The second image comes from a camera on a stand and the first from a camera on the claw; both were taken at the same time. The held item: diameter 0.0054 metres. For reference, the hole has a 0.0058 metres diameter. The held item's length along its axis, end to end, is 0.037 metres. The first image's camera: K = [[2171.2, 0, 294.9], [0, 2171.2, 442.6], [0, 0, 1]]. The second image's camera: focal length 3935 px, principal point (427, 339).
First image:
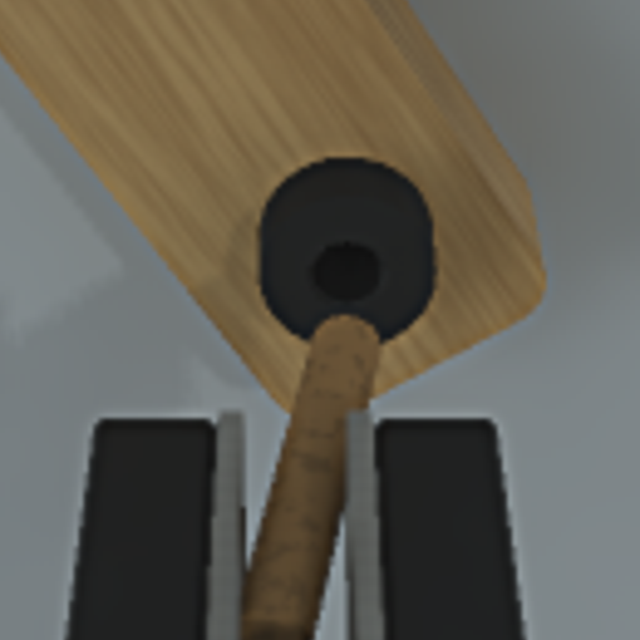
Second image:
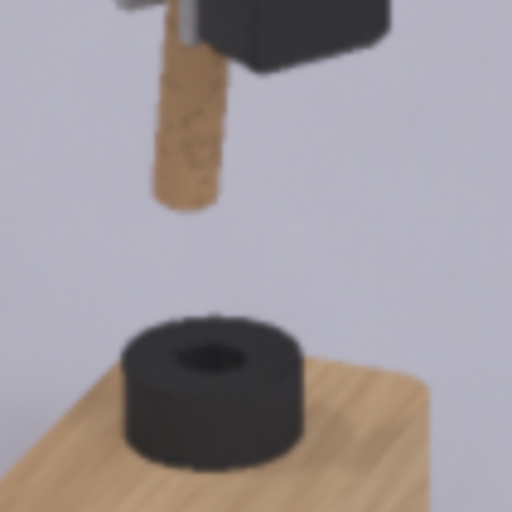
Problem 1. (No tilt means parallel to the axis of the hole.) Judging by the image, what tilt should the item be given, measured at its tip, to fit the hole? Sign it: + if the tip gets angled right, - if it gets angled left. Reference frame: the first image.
-9.0°
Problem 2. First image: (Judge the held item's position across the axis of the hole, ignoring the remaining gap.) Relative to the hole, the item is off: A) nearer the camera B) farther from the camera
A
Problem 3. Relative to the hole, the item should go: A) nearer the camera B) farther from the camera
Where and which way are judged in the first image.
B
